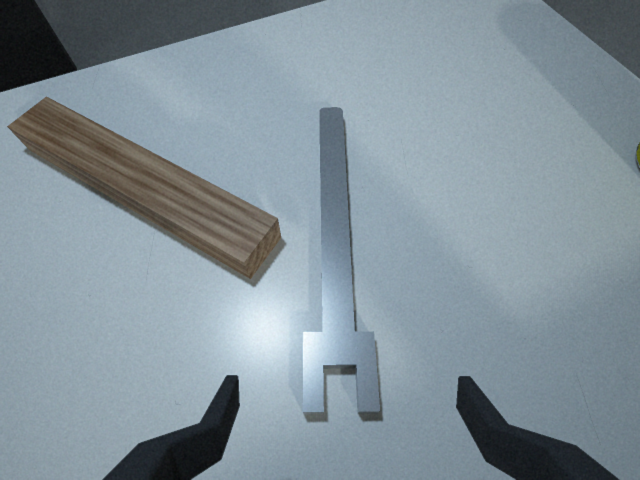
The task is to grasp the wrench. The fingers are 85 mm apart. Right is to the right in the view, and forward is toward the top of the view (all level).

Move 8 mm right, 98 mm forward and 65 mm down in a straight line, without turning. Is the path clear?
Yes
